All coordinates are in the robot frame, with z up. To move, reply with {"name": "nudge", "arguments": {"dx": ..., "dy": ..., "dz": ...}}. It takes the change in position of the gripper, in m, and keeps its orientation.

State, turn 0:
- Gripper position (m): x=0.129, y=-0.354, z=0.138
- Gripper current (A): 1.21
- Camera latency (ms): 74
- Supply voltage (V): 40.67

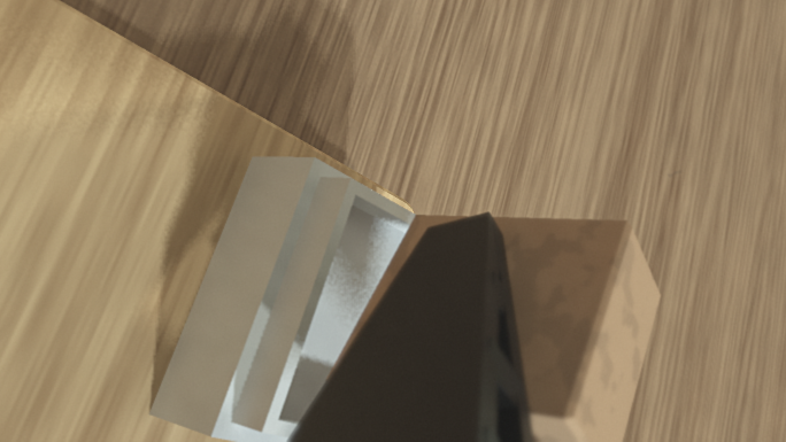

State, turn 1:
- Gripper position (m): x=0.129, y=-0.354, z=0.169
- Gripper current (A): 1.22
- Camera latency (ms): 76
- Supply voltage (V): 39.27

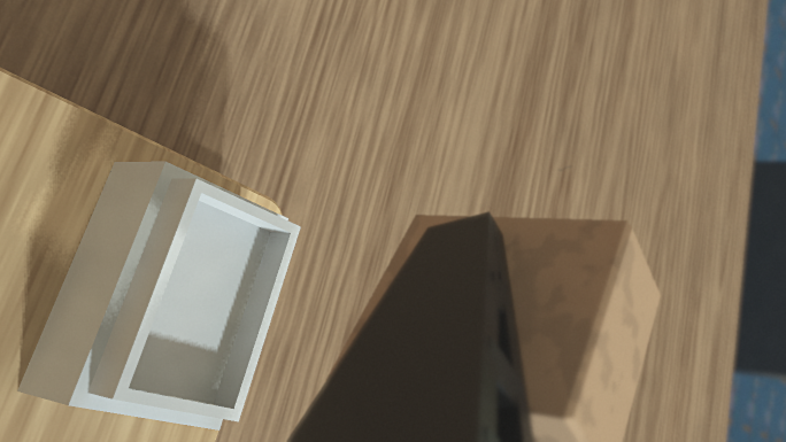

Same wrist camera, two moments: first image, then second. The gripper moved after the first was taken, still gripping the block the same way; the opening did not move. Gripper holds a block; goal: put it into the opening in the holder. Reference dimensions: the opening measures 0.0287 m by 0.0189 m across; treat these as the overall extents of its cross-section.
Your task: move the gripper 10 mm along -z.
{"name": "nudge", "arguments": {"dx": 0.000, "dy": 0.000, "dz": -0.010}}
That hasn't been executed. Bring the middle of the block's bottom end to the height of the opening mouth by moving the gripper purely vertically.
{"name": "nudge", "arguments": {"dx": 0.000, "dy": 0.000, "dz": -0.039}}
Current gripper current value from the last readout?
1.22 A
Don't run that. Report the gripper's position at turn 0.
x=0.129, y=-0.354, z=0.138
